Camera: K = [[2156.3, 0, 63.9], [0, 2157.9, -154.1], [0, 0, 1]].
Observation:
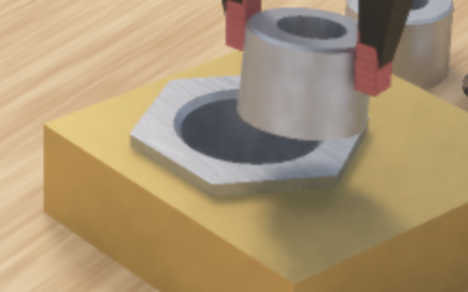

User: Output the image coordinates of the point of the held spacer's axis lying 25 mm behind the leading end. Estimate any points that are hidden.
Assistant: (311, 29)

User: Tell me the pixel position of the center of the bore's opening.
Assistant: (250, 125)

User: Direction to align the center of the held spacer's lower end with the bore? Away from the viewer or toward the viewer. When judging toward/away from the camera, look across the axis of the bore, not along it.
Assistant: away

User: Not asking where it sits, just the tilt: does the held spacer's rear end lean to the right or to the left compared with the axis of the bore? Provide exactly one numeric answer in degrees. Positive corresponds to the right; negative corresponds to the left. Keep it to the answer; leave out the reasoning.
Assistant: 4

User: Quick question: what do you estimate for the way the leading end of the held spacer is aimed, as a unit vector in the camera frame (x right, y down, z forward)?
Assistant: [-0.08, 0.97, 0.24]

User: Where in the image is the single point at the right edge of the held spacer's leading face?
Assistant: (366, 123)

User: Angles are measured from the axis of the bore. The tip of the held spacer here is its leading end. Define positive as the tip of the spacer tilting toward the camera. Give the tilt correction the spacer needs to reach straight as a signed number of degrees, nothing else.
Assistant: -8

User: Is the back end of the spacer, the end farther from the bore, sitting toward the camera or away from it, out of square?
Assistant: Away from it

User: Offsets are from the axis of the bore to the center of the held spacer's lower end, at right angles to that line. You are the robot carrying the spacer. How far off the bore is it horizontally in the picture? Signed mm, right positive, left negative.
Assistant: +14.2 mm

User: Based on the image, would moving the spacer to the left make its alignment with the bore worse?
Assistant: No

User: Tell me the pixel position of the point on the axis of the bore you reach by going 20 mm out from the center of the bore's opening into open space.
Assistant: (252, 63)

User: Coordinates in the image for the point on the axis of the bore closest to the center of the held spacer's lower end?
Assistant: (252, 73)

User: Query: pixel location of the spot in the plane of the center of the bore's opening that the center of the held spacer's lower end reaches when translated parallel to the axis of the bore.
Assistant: (298, 169)

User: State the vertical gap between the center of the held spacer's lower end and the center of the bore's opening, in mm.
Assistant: 16.8 mm

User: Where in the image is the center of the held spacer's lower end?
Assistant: (301, 115)

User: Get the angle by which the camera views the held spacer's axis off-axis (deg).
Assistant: 69 degrees

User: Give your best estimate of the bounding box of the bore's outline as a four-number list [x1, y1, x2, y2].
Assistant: [180, 92, 320, 160]
